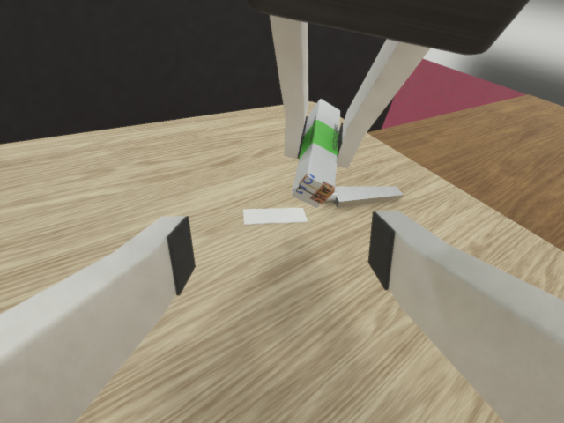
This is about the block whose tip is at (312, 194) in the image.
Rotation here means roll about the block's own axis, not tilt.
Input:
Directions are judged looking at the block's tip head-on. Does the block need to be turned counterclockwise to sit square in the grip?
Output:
yes

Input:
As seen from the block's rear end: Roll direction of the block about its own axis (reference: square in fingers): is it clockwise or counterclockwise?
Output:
counterclockwise

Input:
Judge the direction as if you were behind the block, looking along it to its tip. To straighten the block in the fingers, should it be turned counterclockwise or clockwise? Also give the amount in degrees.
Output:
22° clockwise

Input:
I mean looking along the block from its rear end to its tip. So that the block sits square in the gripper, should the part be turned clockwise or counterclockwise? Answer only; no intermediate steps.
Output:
clockwise
